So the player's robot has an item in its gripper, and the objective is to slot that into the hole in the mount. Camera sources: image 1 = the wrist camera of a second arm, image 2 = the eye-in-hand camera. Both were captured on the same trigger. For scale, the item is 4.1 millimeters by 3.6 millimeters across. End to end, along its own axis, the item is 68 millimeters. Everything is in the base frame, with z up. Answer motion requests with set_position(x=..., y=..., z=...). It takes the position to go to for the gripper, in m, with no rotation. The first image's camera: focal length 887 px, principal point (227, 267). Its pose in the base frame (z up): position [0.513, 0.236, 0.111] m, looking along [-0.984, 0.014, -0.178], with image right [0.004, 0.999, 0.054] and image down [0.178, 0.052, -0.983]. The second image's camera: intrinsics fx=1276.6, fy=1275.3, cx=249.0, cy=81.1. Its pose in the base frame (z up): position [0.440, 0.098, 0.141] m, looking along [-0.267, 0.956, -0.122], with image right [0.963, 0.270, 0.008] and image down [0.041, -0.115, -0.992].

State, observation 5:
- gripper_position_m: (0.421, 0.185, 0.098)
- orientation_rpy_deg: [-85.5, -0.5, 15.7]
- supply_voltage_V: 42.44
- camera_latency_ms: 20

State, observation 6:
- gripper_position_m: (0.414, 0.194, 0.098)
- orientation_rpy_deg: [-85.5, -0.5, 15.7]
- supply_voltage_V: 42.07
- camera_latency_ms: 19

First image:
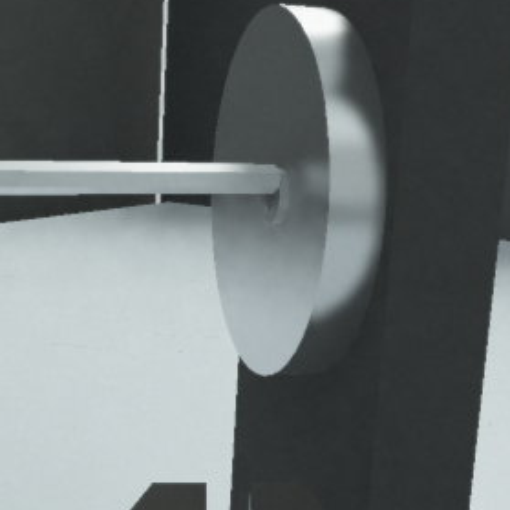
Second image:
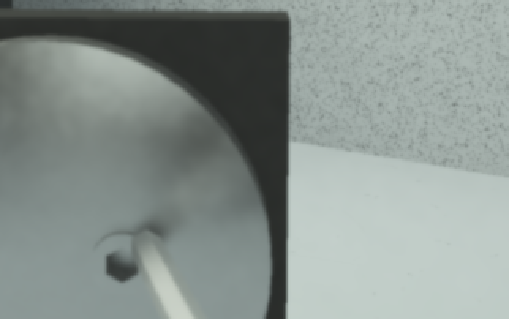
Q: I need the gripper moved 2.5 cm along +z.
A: set_position(x=0.414, y=0.194, z=0.123)

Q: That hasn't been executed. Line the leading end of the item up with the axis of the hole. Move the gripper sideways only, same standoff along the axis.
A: set_position(x=0.411, y=0.193, z=0.095)

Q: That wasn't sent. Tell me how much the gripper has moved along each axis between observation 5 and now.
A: (-0.007, 0.009, 0.000)
